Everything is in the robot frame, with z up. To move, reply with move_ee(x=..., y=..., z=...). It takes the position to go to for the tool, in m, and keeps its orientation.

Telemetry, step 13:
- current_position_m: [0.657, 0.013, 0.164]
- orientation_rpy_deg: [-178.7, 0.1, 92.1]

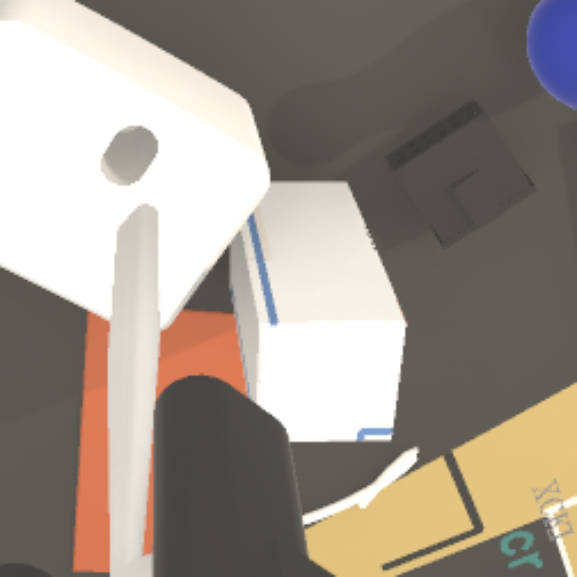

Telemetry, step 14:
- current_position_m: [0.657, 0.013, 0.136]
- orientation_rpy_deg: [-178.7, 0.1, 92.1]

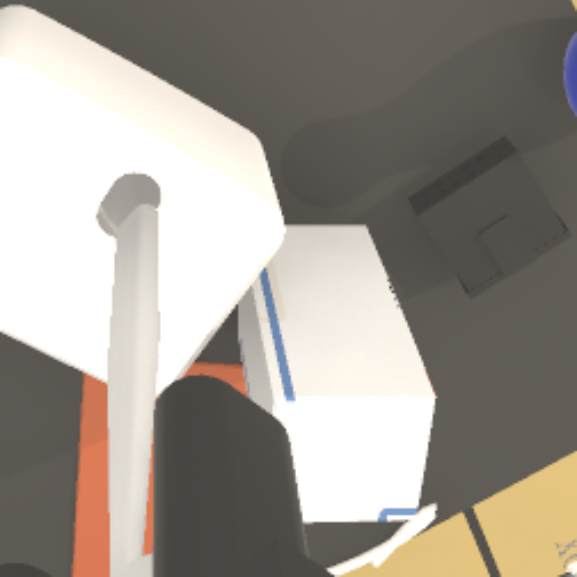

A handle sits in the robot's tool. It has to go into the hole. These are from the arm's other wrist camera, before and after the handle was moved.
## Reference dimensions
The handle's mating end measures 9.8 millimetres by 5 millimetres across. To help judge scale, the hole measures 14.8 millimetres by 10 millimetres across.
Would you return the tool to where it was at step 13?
move_ee(x=0.657, y=0.013, z=0.164)
